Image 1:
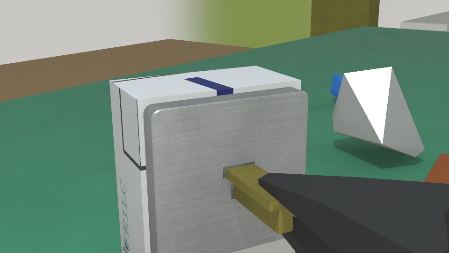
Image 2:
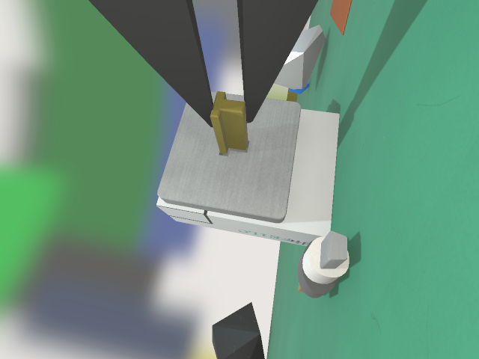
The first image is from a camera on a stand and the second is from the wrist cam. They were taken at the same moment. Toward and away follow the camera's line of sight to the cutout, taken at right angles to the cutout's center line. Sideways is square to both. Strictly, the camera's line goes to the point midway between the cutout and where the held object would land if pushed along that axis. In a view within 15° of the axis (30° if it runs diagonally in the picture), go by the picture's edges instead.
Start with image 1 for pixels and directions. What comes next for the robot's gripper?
It's lined up and straight, so slide it straight in.
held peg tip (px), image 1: (239, 181)
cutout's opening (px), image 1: (239, 181)
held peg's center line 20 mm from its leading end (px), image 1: (265, 200)
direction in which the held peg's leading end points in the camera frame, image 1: [-0.44, -0.26, 0.86]
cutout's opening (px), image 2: (235, 144)
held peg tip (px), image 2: (235, 144)
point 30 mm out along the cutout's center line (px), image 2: (229, 110)
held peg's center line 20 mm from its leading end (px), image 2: (231, 123)
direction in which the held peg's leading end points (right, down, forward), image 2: [0.06, 0.38, 0.92]
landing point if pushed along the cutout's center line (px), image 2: (235, 144)
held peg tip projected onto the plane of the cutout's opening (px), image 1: (239, 181)
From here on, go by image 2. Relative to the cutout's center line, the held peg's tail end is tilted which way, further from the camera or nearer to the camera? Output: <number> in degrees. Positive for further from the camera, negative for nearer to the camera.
-0.1
